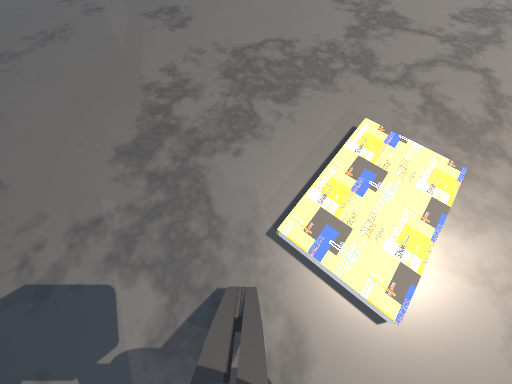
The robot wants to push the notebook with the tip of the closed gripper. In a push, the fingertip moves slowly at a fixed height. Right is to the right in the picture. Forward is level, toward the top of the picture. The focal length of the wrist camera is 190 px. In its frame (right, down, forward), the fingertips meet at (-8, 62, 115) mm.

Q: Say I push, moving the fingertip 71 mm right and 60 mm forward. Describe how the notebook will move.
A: It slides, and turns clockwise by about 10° (seen from above).
